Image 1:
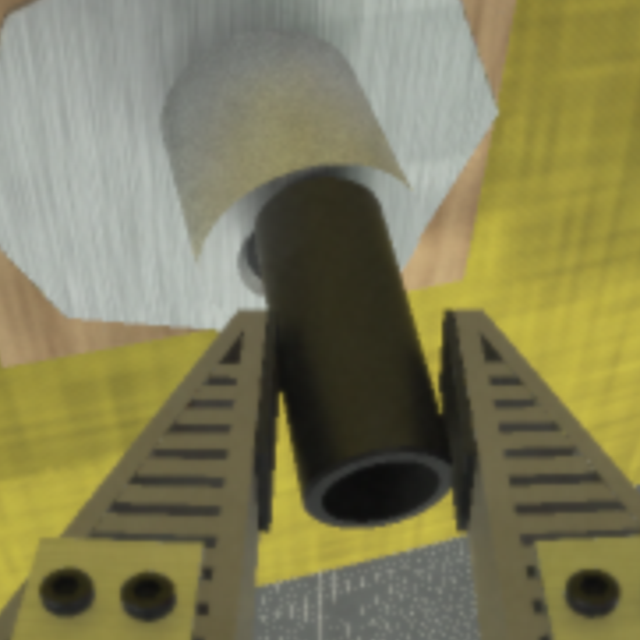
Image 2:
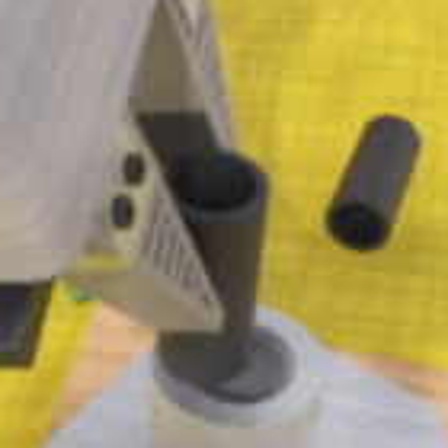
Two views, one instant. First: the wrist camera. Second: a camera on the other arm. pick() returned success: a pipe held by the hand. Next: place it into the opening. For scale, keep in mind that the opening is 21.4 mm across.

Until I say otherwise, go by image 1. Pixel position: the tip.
(318, 225)
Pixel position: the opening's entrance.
(312, 250)
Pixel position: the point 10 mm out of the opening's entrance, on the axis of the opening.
(329, 296)
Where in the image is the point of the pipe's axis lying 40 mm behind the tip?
(368, 440)
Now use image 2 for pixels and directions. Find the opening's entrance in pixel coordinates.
(238, 361)
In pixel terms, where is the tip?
(203, 347)
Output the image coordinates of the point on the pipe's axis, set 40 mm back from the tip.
(212, 214)
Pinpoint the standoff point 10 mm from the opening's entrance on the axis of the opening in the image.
(242, 328)
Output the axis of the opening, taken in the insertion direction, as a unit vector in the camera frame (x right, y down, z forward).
[-0.09, 0.62, 0.78]
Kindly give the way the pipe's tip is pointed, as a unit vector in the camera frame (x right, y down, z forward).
[-0.08, 0.53, 0.84]
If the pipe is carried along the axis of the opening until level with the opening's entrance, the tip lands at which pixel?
(202, 353)
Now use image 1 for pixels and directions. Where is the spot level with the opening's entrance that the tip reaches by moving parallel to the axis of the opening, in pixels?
(315, 216)
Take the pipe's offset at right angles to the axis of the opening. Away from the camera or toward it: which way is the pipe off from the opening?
toward
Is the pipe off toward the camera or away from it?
toward
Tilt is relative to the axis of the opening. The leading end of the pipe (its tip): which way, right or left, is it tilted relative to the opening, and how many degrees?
Right, 6°
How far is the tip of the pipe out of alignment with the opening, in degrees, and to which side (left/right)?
6 degrees, right
